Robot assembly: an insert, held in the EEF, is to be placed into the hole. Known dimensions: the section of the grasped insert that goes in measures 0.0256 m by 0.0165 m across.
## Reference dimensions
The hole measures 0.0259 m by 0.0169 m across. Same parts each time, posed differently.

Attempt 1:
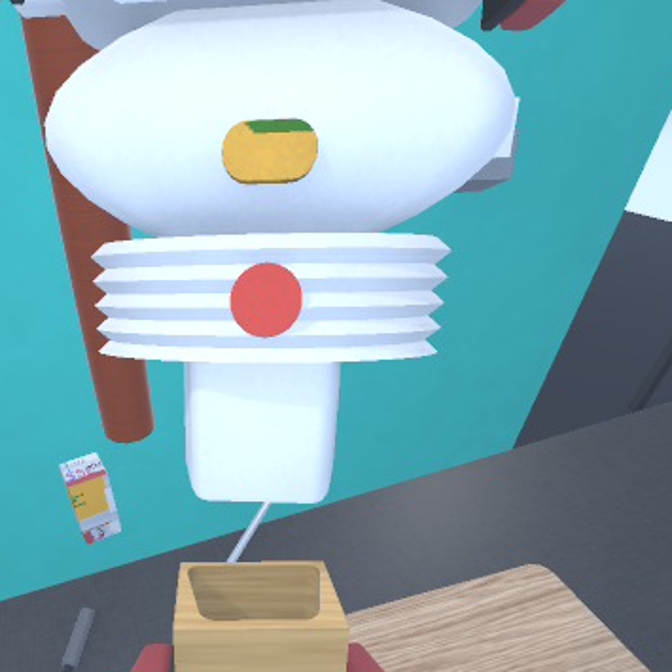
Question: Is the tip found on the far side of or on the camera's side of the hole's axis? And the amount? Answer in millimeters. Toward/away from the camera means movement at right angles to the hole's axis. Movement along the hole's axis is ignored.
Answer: 2.5 mm to the camera's side
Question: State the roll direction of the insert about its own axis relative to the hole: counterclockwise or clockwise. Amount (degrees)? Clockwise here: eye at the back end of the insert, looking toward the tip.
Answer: 5° clockwise
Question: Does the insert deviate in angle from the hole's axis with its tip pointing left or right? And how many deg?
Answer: 0°

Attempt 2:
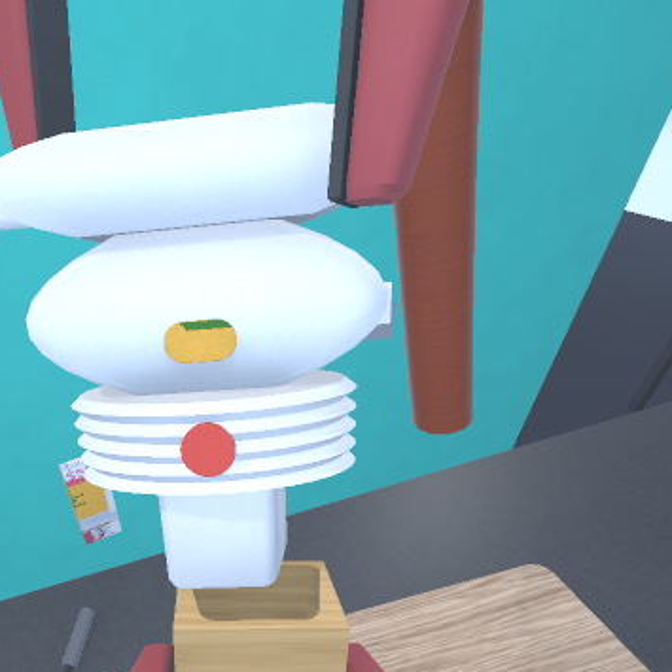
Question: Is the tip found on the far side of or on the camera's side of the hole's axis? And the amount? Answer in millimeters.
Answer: 7.2 mm to the far side
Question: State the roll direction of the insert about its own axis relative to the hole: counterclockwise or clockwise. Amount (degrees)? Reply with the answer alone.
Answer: 4° clockwise
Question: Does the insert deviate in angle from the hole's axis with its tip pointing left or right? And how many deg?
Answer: 4° right

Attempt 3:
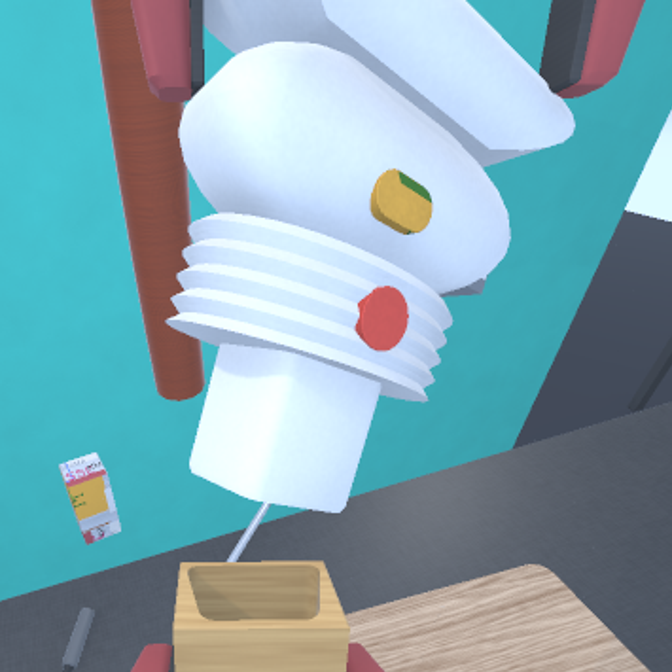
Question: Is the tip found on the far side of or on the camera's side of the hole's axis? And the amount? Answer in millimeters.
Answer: 2.0 mm to the camera's side
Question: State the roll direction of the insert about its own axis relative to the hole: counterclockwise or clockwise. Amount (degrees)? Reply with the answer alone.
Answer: 26° counterclockwise
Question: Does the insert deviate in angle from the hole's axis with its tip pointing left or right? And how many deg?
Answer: 14° left

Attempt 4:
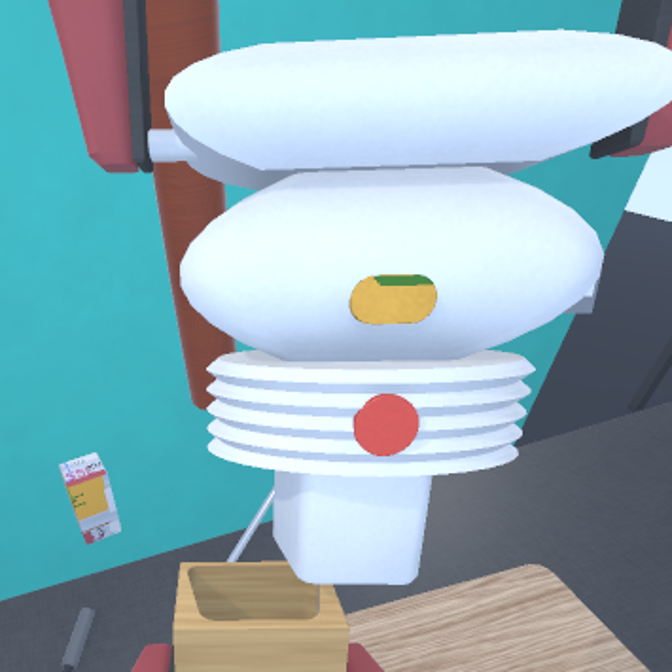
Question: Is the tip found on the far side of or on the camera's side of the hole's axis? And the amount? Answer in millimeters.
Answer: 3.6 mm to the far side
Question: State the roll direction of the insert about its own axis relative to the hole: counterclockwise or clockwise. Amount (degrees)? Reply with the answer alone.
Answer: 2° clockwise
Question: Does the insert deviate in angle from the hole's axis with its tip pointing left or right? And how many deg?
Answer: 0°

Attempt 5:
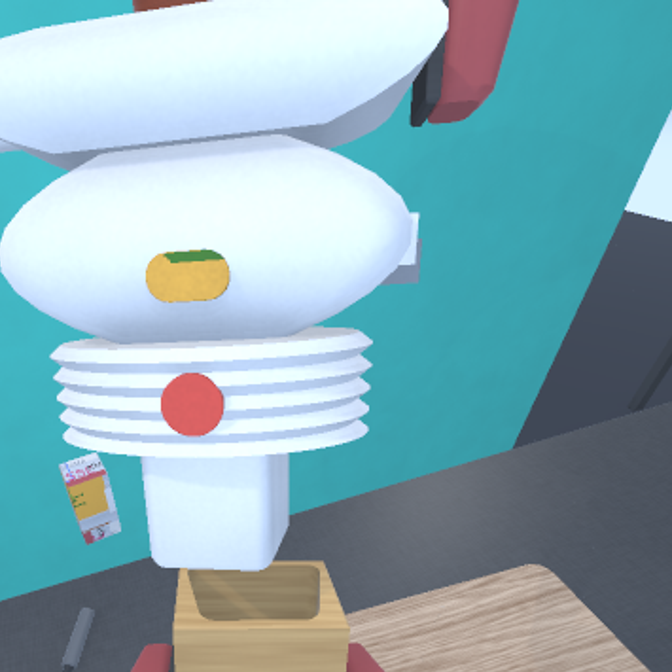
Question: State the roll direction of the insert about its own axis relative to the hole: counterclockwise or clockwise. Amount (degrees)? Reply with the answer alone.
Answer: 8° clockwise
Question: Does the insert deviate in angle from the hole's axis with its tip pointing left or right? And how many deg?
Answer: 2° right

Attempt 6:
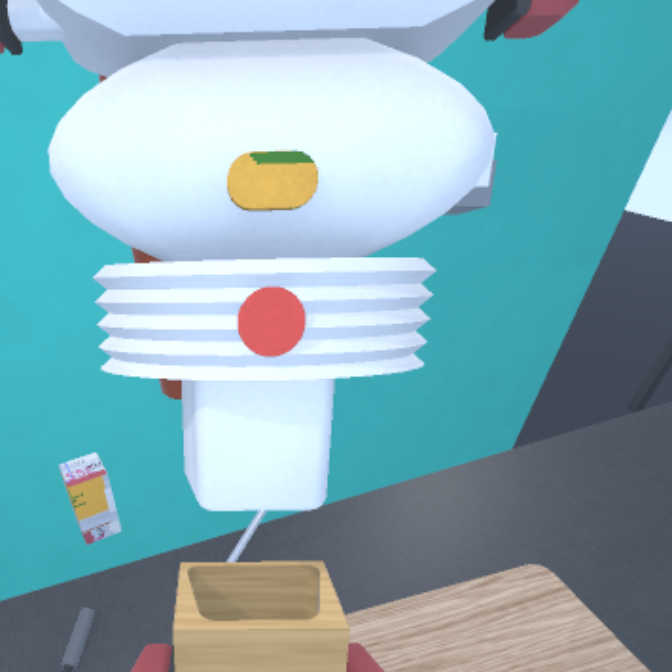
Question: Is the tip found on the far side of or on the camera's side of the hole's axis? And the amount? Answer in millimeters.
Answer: 0.0 mm
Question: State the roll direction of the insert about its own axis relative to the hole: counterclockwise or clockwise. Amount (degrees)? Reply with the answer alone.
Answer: 0°
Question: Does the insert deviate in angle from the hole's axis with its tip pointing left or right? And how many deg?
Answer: 0°

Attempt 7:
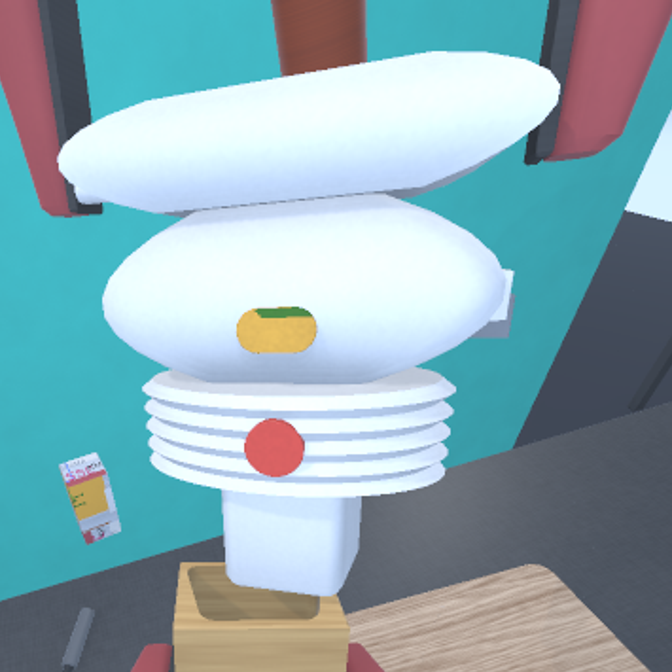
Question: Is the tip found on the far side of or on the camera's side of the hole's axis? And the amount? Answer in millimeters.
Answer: 4.1 mm to the far side
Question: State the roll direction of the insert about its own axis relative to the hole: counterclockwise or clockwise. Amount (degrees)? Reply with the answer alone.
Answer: 16° clockwise
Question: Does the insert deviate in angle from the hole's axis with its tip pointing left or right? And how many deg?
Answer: 2° right

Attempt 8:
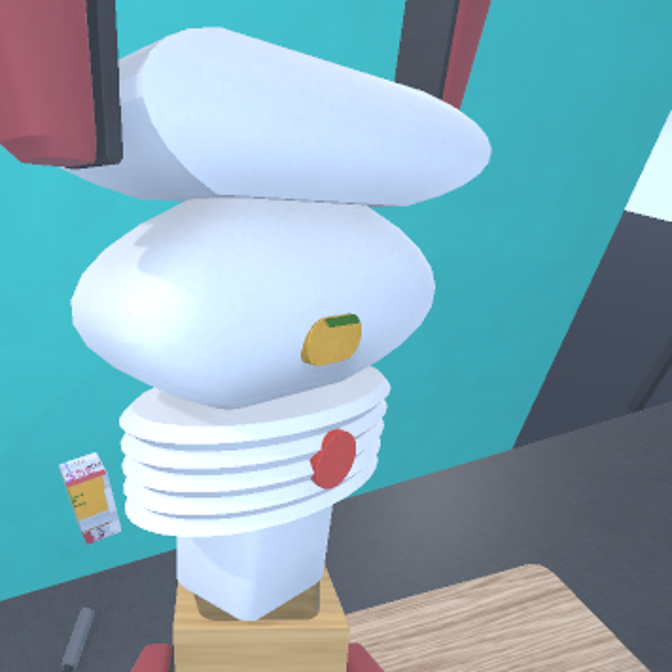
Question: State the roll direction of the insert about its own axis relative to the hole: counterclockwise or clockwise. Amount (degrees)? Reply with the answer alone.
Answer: 39° counterclockwise
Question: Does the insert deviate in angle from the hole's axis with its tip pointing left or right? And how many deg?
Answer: 2° left
